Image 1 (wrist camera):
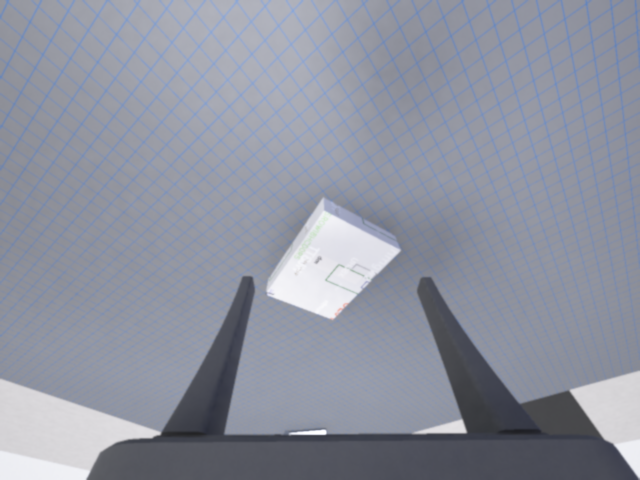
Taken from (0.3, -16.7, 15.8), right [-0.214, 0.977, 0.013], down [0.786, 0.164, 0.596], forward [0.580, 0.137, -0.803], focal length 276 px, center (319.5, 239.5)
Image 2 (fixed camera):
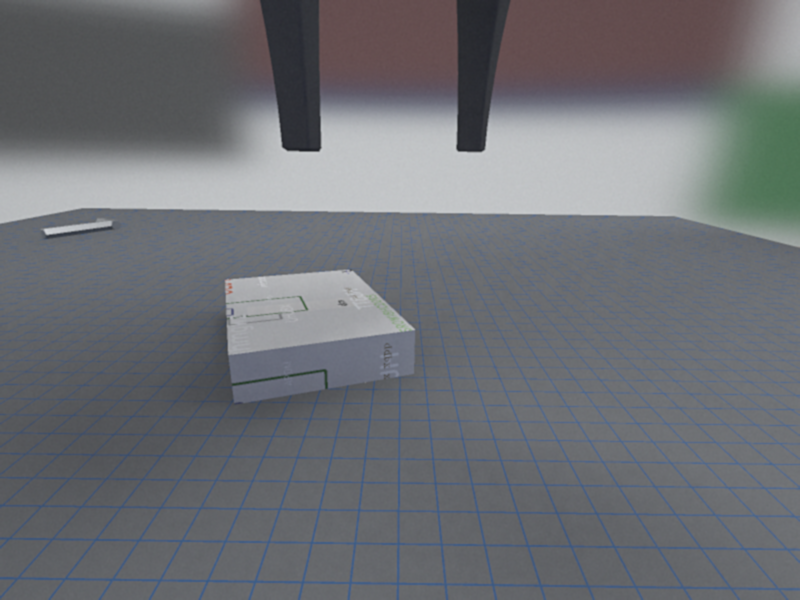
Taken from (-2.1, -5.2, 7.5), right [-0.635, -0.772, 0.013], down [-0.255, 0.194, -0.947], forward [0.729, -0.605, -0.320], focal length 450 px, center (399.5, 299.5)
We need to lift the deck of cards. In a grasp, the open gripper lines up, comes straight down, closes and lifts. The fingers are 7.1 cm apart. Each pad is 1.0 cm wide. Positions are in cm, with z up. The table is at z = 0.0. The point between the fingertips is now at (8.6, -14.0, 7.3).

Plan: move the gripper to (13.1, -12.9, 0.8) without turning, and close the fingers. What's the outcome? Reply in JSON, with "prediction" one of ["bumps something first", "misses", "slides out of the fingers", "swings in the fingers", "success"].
{"prediction": "bumps something first"}

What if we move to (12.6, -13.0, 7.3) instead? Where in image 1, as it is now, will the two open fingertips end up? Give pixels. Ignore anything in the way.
(269, 340) and (405, 340)

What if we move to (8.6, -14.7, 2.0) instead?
(259, 214) and (381, 216)
